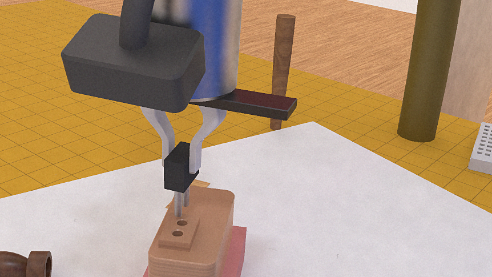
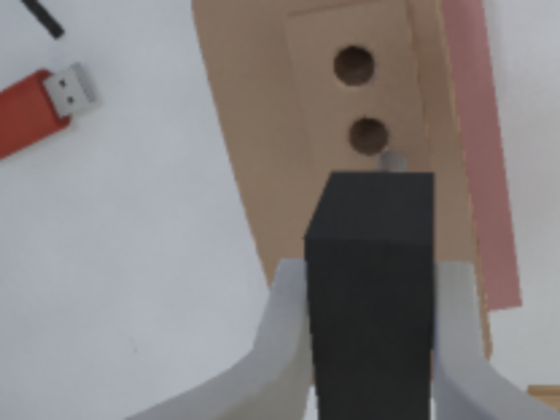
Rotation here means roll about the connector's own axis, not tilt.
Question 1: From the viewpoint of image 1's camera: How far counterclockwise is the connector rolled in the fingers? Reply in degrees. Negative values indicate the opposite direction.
0

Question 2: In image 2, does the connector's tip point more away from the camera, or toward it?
Away
